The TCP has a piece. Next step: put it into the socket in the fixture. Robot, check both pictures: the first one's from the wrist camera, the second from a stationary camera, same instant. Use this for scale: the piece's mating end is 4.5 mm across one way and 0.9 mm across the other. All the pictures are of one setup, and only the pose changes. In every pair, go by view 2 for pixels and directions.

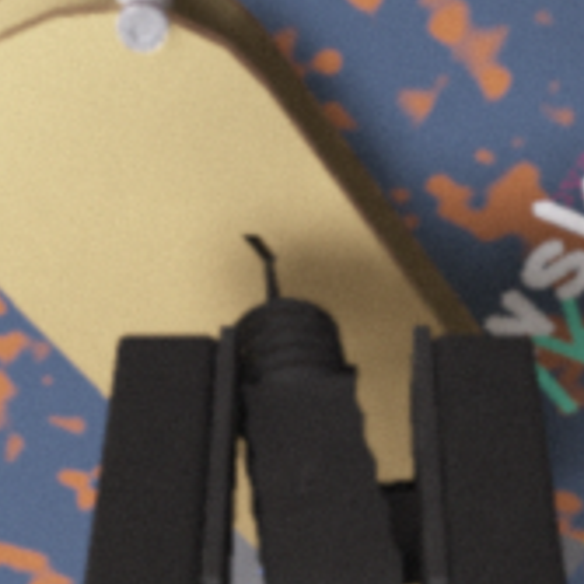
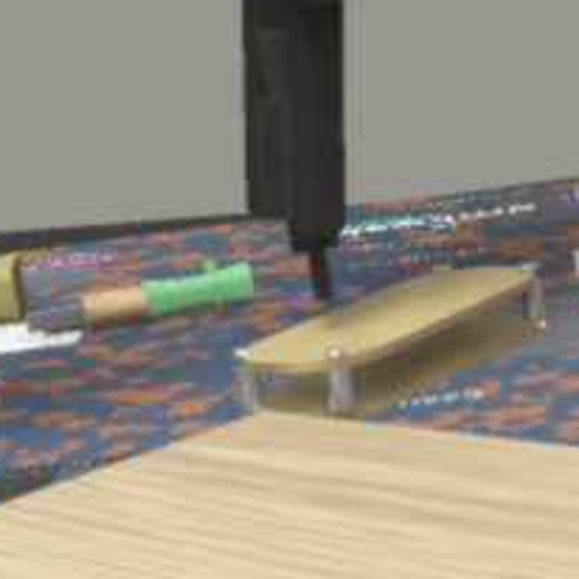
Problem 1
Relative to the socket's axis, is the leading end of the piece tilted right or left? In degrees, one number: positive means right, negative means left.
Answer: 1.5
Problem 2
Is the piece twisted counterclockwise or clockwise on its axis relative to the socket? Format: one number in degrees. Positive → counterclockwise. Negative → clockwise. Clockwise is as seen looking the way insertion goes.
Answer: -31.8
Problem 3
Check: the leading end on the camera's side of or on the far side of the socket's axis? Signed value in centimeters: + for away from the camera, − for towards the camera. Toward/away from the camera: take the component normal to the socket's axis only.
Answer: 0.01
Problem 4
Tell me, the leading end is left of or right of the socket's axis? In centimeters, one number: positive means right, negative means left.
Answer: -0.14
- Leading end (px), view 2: (324, 299)

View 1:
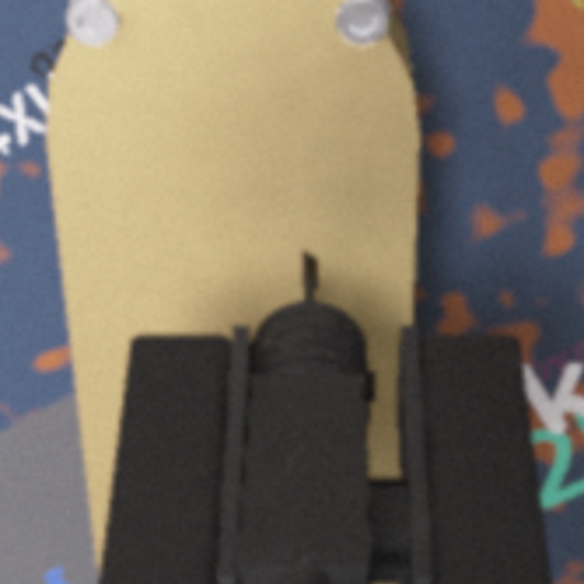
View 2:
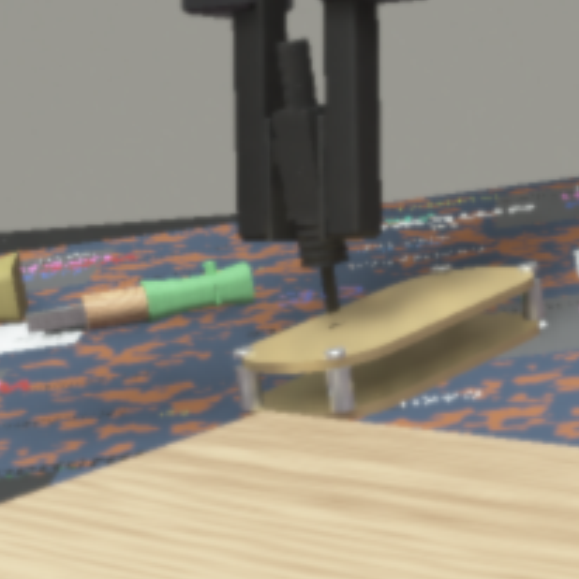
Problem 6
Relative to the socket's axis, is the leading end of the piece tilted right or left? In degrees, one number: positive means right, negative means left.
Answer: 0.0
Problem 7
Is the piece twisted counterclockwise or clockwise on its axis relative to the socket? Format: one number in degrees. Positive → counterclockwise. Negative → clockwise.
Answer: 0.0
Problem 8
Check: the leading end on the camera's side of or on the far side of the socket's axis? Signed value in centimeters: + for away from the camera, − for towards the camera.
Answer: 0.00
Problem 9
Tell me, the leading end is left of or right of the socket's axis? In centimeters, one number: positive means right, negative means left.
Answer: 0.00
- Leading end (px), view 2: (332, 312)

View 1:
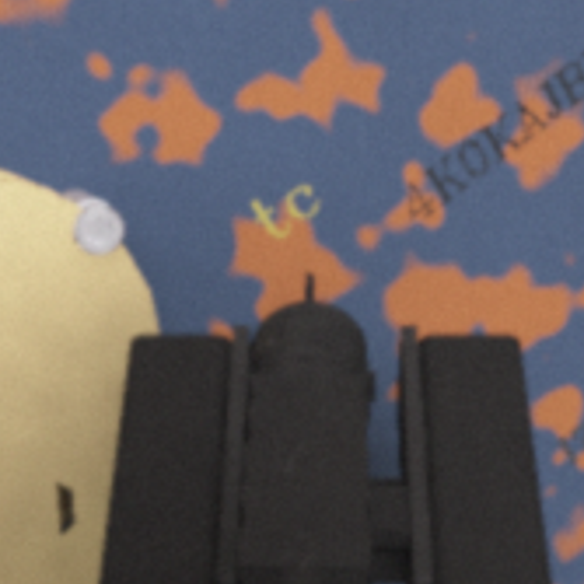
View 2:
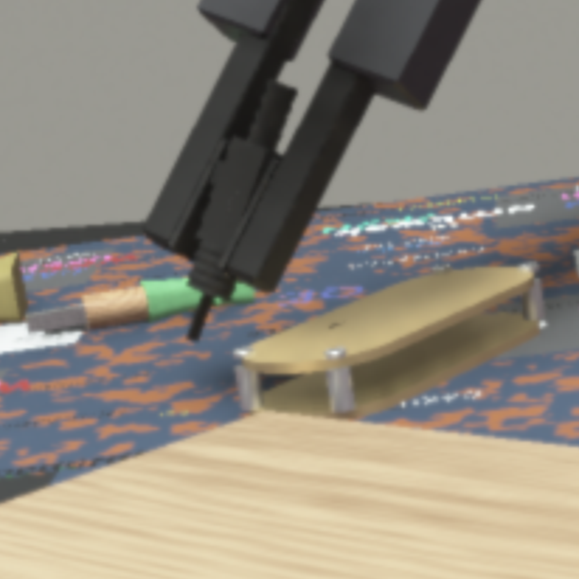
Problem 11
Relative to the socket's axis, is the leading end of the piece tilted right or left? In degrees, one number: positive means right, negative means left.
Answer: -29.0
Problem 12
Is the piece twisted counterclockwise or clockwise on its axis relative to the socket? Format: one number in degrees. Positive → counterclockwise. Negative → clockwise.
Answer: 2.1
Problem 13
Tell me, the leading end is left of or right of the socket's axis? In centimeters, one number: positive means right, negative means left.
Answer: -3.14
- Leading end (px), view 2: (191, 340)

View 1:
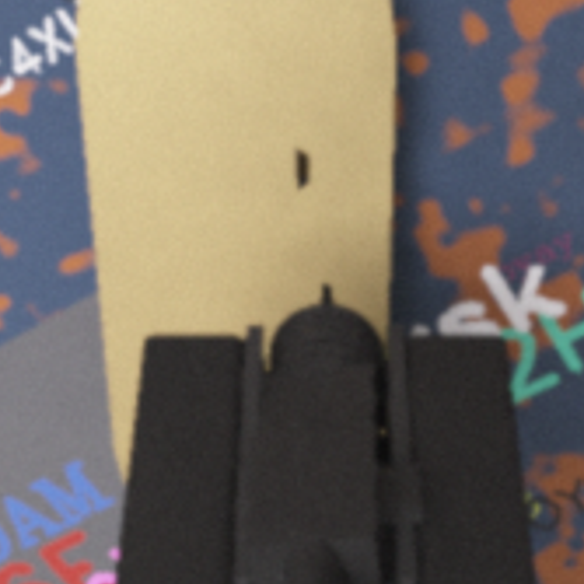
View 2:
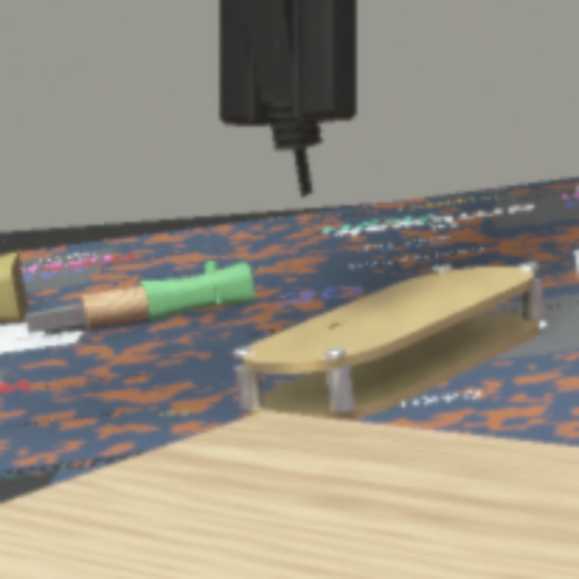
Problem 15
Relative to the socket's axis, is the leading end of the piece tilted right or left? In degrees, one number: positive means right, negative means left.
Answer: 0.6
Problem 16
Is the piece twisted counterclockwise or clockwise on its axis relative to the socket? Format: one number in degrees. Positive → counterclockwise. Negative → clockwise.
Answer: 6.8
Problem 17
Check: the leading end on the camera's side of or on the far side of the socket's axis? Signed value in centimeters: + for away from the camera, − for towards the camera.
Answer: 0.23
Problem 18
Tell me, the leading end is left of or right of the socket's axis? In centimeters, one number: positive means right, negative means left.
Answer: -0.19
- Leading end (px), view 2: (306, 195)

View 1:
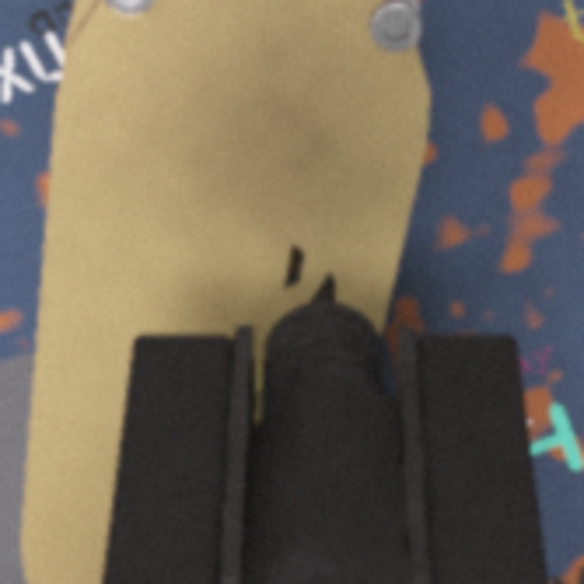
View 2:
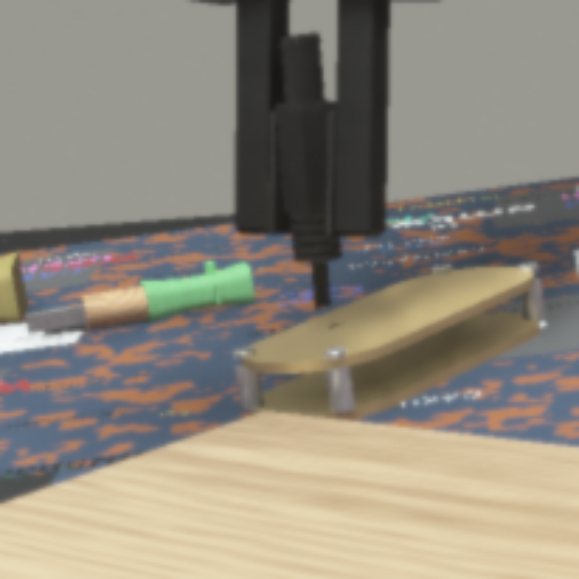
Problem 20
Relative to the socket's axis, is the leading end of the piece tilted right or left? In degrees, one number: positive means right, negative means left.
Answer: -3.9
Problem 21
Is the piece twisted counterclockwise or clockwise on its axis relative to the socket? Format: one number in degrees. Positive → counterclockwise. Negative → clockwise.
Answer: -18.2
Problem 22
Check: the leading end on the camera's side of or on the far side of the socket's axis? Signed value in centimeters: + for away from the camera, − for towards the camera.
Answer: 0.11
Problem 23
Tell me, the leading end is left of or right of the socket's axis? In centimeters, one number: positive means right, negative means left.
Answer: -0.21
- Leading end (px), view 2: (321, 306)
